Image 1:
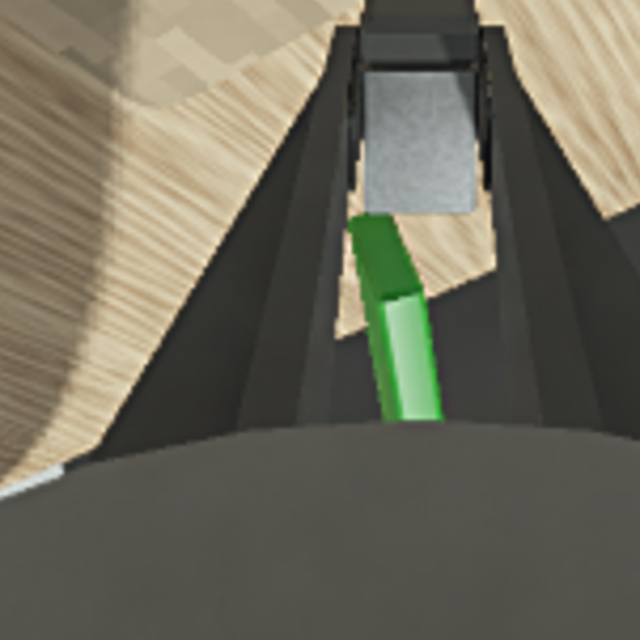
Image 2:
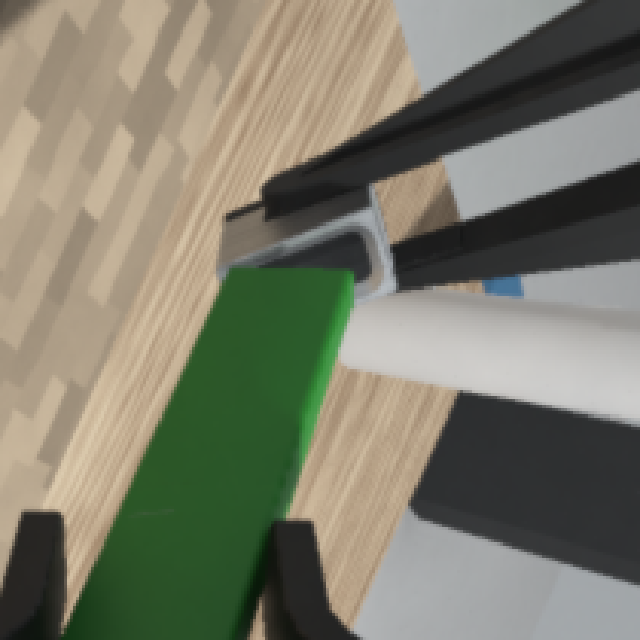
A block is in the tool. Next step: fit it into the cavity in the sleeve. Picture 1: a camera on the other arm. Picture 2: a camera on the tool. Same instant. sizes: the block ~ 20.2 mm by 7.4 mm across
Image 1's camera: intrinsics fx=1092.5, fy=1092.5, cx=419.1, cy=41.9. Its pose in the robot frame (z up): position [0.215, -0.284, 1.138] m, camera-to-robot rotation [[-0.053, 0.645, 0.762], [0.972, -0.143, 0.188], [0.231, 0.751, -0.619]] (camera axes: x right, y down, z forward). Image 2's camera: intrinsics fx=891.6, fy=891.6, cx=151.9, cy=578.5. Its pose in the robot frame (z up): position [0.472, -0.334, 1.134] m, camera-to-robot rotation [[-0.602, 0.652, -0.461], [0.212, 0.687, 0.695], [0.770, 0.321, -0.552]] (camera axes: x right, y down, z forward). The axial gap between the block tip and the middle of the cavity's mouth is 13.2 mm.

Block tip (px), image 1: (382, 248)
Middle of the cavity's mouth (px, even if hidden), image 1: (419, 171)
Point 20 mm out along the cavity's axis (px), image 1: (419, 290)
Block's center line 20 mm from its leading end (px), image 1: (397, 338)
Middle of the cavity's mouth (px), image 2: (305, 280)
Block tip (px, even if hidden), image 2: (291, 284)
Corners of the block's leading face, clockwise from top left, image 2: (234, 268), (348, 271), (348, 301), (238, 297)
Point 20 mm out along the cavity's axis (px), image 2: (306, 333)
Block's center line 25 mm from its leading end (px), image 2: (251, 387)
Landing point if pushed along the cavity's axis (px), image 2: (291, 252)
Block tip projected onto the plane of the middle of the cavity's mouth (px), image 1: (382, 169)

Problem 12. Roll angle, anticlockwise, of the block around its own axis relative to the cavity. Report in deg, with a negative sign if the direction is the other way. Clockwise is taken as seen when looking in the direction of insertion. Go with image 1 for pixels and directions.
-16

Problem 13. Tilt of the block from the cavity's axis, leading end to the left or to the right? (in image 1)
Left

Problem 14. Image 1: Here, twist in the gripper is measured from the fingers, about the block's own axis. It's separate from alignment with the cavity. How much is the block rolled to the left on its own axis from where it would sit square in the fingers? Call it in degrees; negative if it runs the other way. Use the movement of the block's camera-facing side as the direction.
12

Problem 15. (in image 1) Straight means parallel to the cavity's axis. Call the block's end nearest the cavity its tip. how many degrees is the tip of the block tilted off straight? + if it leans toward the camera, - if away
+15°

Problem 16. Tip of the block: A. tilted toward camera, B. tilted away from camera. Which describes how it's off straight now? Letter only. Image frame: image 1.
A

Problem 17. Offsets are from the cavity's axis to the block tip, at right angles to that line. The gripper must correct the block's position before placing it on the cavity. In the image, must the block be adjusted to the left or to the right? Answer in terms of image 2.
To the right

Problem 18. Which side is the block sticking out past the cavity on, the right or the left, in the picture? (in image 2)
left
